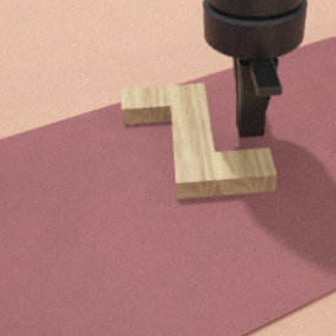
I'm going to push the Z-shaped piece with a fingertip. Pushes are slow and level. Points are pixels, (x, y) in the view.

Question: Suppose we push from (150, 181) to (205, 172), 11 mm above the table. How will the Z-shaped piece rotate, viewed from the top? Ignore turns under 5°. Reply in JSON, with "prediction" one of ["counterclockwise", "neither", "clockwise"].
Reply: {"prediction": "counterclockwise"}
